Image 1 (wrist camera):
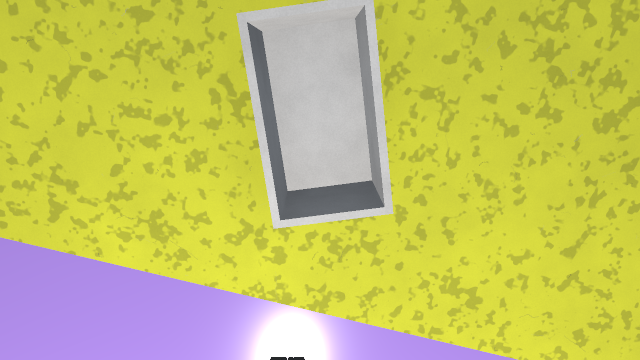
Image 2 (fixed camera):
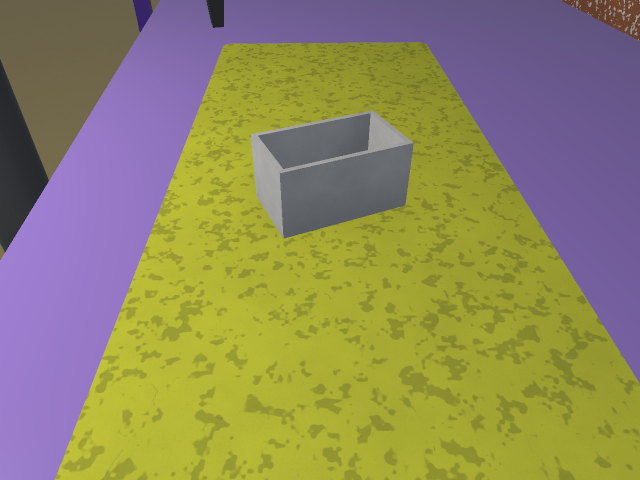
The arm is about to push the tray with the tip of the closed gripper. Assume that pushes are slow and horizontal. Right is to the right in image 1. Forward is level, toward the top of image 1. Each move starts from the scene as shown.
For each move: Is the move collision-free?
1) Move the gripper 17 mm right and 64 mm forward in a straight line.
Yes.
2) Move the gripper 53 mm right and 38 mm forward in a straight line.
Yes.
